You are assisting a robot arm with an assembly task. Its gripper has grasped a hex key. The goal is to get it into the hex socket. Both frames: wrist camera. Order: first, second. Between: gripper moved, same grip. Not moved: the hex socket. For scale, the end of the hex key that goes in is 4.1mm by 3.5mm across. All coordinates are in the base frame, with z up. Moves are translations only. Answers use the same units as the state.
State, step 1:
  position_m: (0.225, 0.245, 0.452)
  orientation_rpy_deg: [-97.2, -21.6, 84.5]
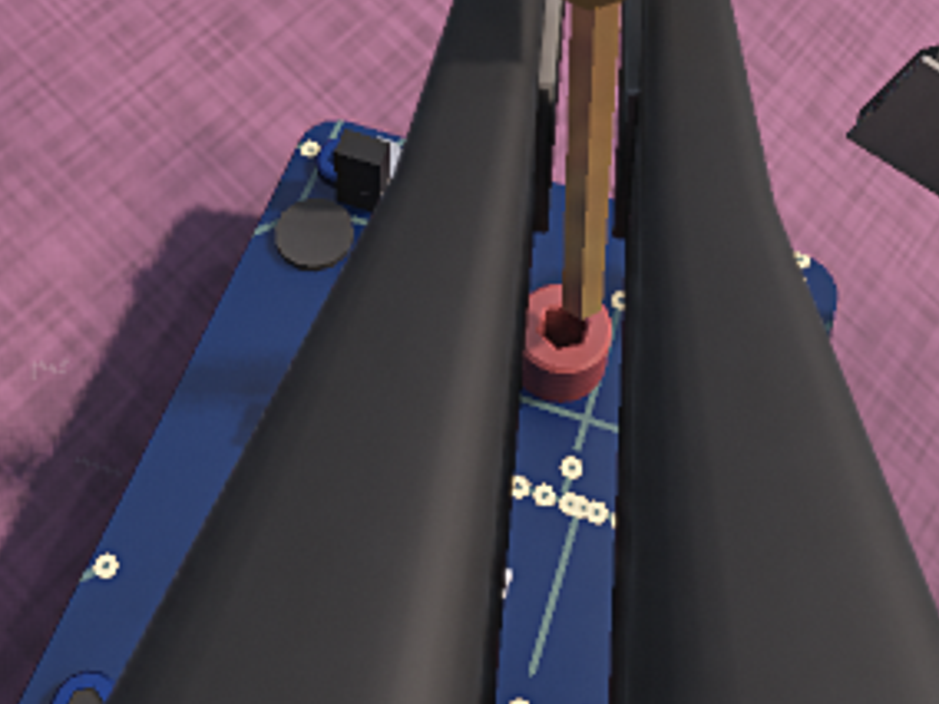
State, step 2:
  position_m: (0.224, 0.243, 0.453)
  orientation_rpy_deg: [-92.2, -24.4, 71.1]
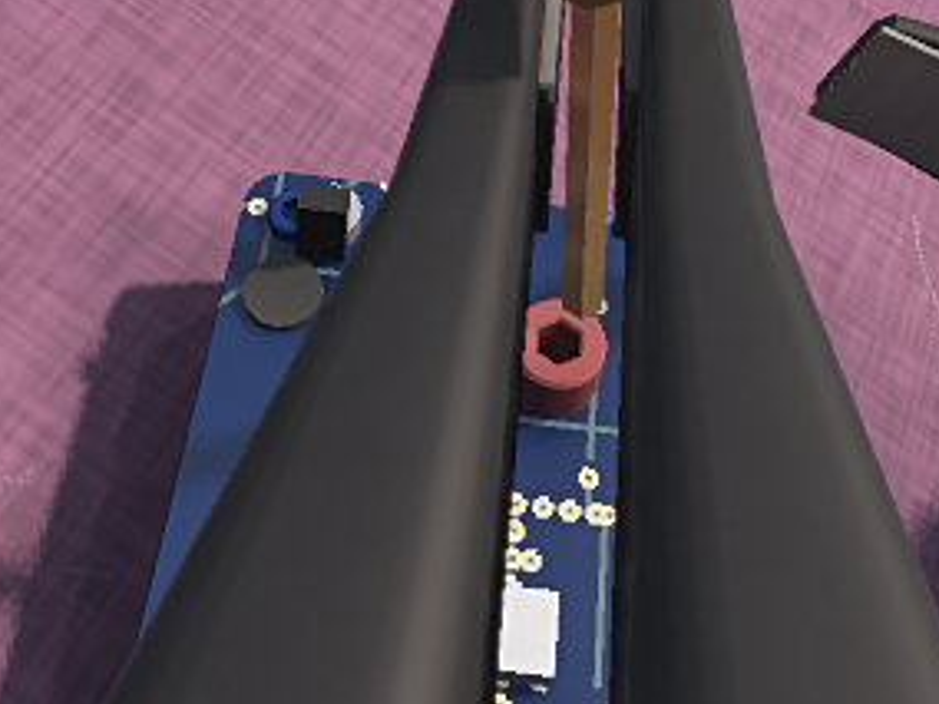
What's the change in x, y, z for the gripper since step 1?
(-0.001, -0.002, 0.001)

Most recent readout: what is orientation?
[-92.2, -24.4, 71.1]
